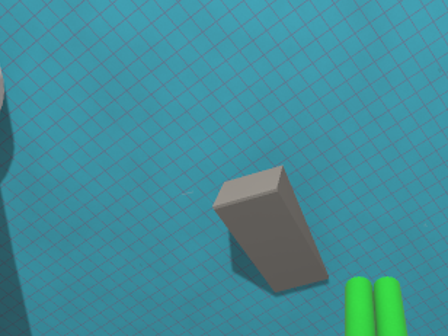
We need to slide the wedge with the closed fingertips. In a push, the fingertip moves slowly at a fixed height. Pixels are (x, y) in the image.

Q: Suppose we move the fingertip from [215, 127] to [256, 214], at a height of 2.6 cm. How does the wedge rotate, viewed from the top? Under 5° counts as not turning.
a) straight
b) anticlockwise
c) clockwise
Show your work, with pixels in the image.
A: In the image, it goes mostly down.
The center of mass is at [270, 224]. Projected to the push's height, it's at [266, 238].
The push's line passes through the center of mass.
Pushing down, through the center of mass, slides it with almost no turn.
Answer: a
